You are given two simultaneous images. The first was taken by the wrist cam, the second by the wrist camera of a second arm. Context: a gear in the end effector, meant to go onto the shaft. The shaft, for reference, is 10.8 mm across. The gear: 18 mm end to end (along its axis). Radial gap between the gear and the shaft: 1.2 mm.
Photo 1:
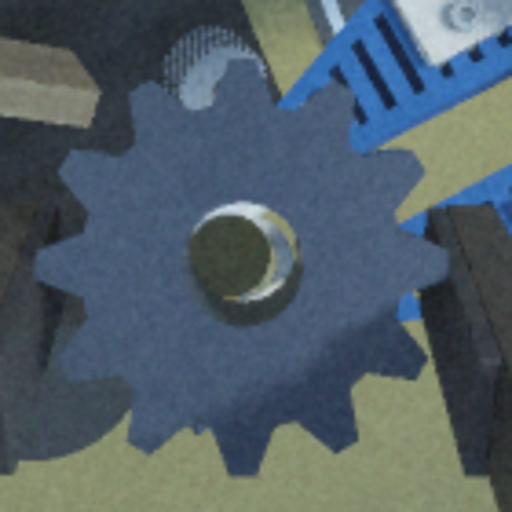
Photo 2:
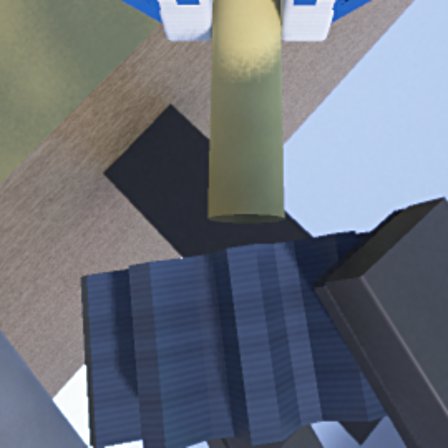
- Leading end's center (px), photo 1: (242, 248)
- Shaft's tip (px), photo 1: (229, 255)
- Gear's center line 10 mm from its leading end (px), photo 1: (242, 256)
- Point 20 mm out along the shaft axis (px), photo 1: (218, 249)
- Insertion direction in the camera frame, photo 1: [0.04, 0.21, 0.98]
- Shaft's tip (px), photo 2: (246, 218)
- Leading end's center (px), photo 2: (248, 254)
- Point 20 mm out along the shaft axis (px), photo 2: (246, 378)
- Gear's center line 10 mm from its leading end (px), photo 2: (259, 334)
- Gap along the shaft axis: 4.8 mm
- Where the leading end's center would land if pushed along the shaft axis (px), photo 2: (248, 217)
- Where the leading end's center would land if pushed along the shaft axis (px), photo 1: (244, 249)
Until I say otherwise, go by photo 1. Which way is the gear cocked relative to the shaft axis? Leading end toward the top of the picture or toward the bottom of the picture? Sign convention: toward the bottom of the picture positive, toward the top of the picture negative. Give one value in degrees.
-8.0
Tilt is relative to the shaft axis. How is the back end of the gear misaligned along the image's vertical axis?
Tilted down
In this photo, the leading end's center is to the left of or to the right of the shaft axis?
Right
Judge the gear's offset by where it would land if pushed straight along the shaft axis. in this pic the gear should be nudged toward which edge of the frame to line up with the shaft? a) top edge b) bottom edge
b
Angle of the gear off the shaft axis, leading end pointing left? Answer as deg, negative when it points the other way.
2.7
